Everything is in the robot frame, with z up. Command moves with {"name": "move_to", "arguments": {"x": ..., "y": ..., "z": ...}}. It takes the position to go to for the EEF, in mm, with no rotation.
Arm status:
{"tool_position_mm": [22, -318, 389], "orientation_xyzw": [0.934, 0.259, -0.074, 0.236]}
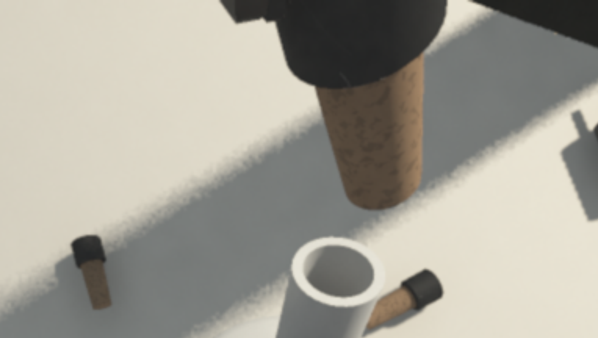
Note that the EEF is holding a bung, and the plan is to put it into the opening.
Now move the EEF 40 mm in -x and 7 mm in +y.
{"name": "move_to", "arguments": {"x": -18, "y": -311, "z": 389}}
